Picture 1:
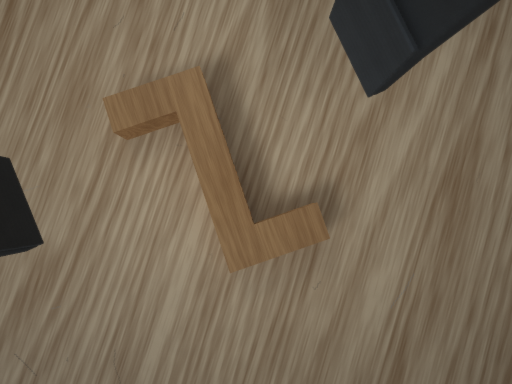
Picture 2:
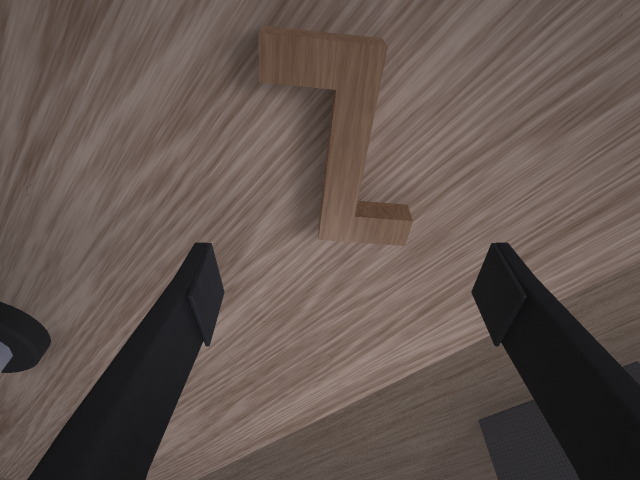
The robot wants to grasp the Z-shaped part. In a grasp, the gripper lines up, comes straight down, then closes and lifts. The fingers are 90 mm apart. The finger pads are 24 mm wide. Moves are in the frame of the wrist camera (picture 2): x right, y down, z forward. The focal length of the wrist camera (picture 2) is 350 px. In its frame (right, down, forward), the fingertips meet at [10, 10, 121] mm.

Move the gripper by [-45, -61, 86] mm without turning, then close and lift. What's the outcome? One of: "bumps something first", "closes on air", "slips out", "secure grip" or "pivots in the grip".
bumps something first

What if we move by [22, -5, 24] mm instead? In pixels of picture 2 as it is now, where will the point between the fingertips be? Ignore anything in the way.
[398, 251]

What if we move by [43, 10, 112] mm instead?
[400, 269]
